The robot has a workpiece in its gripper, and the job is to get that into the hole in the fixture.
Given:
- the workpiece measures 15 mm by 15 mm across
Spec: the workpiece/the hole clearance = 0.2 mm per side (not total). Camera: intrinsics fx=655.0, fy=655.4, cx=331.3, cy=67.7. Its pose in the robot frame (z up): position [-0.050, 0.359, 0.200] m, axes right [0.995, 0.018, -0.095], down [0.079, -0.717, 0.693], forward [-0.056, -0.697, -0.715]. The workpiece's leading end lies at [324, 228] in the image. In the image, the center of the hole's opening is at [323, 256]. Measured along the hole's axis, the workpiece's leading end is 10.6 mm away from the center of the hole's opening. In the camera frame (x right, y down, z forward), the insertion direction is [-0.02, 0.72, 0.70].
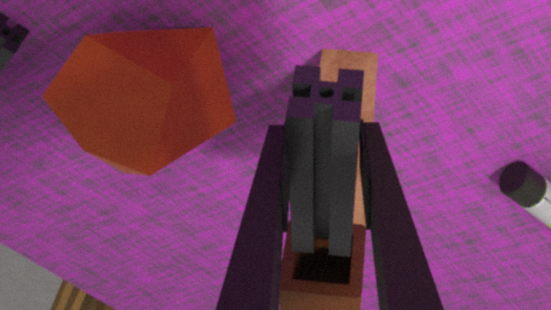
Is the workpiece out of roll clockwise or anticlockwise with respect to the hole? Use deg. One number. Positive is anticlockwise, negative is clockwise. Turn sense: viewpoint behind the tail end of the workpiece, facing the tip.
0
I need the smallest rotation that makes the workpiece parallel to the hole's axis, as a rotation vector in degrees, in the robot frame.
[0, 0, 0]
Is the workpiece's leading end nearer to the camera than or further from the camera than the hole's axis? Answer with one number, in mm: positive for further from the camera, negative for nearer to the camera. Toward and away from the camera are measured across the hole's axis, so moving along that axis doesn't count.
+2.0
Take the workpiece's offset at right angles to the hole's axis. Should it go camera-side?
Yes.
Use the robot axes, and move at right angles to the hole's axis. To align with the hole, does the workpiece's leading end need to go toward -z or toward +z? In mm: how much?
+z, 2.0 mm
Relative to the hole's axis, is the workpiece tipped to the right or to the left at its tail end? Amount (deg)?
0°
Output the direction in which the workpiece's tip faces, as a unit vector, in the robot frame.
[0.00, -1.00, 0.00]
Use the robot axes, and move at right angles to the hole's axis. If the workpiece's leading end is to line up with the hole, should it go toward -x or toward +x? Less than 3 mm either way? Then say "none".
none
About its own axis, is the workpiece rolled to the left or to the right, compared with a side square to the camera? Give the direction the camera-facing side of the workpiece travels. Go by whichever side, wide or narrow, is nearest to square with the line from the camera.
left
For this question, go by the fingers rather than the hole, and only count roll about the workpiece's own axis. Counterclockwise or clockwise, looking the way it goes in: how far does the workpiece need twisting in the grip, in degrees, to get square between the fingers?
counterclockwise, 7 degrees
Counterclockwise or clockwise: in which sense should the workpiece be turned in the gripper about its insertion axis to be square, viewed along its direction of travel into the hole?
Counterclockwise
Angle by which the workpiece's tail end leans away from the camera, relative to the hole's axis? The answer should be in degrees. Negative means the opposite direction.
0
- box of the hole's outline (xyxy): [291, 229, 353, 285]
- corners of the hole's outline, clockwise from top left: [299, 229], [353, 234], [349, 285], [291, 279]
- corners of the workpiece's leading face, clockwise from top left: [299, 202], [354, 207], [350, 256], [291, 251]
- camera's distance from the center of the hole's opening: 18.6 cm
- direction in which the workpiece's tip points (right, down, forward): [-0.02, 0.72, 0.70]
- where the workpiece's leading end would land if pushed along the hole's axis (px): [323, 249]
